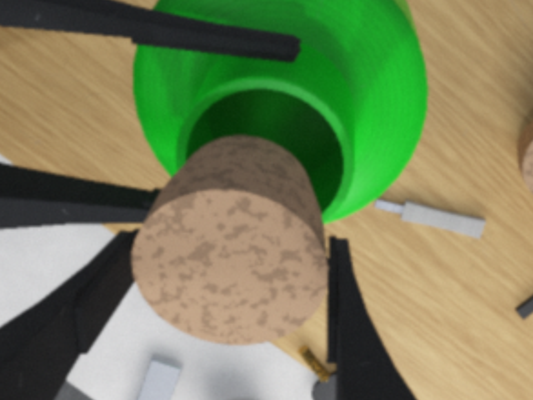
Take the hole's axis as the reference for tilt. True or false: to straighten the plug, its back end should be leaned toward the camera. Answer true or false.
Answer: true
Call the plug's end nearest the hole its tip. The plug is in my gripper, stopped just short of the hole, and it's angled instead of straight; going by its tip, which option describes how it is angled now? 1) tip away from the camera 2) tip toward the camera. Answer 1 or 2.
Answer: 2
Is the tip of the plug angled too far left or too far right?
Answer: Too far left
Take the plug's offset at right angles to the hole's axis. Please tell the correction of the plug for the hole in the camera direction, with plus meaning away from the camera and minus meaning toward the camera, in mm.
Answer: -5.4 mm
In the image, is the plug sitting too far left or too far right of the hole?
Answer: Left
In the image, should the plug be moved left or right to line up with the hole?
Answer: Right
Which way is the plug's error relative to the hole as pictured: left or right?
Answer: Left
